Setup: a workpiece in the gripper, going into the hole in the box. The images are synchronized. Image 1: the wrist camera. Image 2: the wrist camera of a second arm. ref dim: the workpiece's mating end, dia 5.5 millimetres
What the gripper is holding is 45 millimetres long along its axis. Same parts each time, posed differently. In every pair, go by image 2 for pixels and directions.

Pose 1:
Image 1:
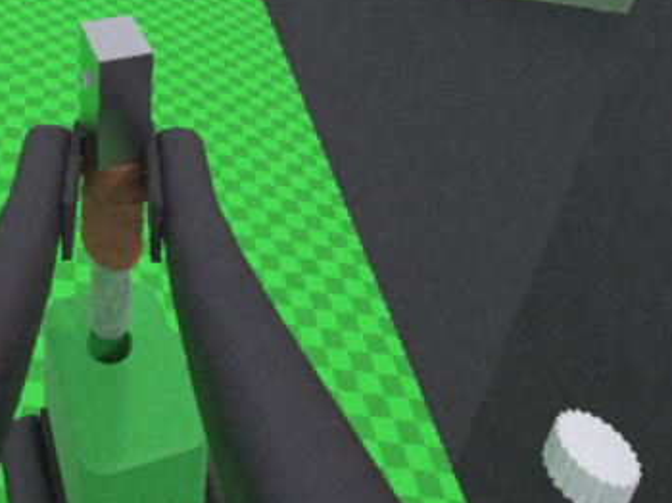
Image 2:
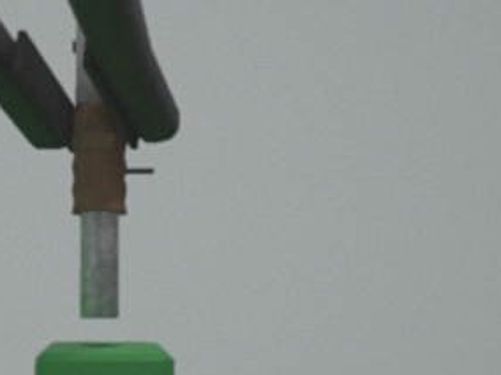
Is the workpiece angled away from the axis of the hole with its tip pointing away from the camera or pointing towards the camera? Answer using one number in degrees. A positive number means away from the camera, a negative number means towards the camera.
0
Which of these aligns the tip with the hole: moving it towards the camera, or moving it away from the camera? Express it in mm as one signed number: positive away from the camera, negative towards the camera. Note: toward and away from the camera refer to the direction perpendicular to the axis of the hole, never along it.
0
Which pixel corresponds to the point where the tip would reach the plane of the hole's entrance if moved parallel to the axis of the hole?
(99, 345)

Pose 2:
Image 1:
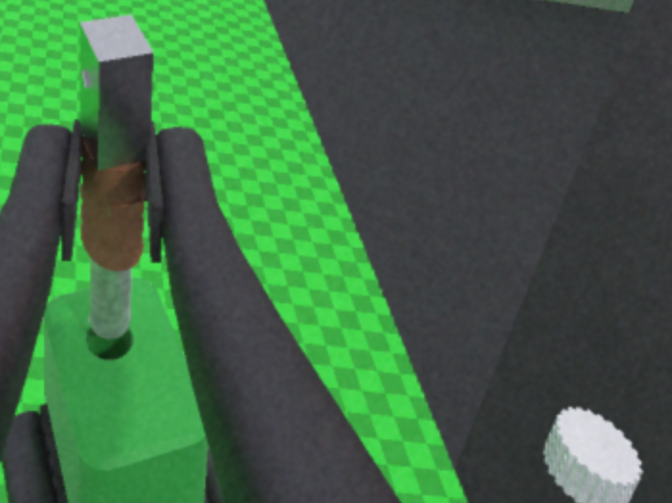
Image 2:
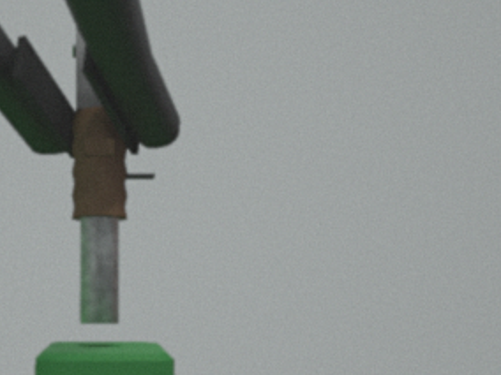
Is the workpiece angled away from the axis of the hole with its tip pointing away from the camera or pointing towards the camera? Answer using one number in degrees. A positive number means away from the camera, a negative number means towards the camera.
0
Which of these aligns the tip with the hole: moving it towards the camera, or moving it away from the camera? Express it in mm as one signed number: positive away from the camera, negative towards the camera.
0
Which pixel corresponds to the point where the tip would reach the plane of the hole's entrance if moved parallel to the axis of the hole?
(99, 345)

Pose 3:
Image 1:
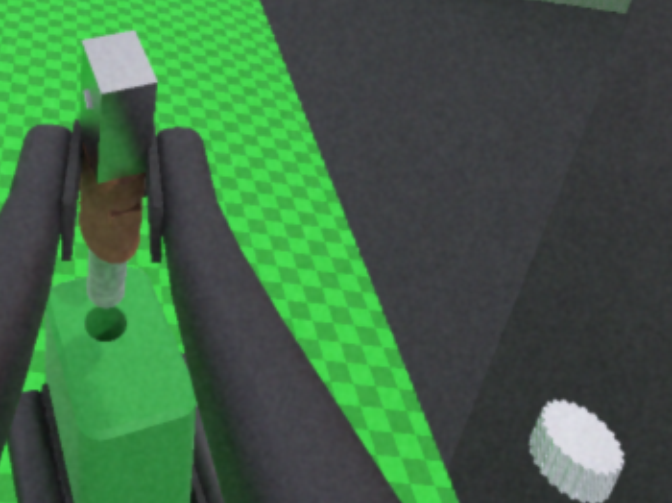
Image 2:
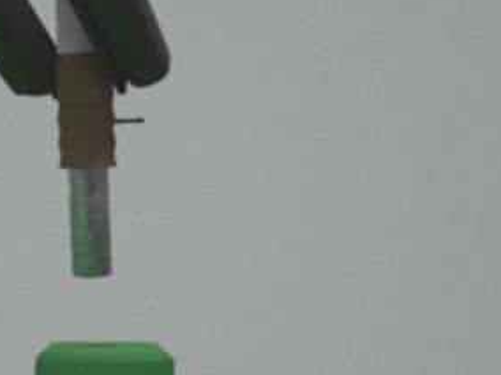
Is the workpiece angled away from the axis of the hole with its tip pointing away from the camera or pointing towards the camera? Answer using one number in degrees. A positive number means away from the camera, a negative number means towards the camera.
11
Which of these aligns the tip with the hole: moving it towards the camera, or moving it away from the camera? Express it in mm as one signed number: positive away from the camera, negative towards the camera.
3
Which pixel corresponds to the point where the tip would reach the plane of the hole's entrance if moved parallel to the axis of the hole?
(92, 346)

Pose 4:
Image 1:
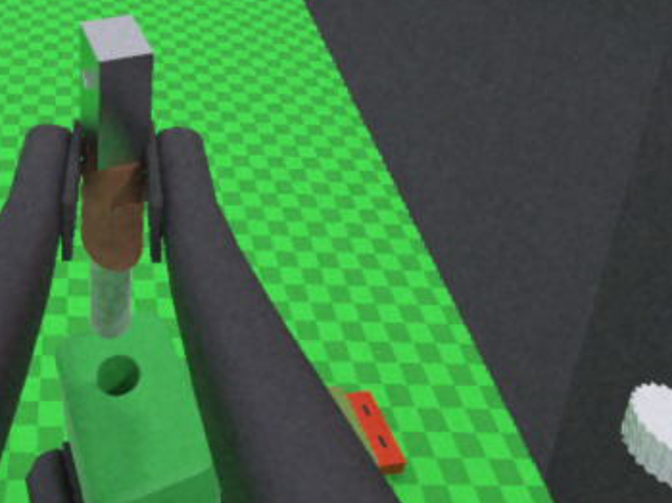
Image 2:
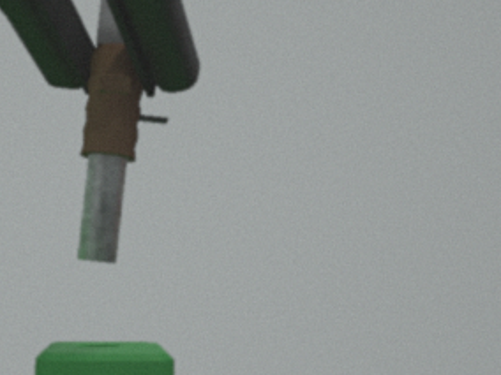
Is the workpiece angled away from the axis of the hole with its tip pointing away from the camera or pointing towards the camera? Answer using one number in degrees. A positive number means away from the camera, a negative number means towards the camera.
2
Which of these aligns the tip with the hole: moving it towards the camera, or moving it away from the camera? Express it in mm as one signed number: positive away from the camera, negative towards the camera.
1
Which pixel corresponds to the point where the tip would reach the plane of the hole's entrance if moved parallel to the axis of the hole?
(96, 346)
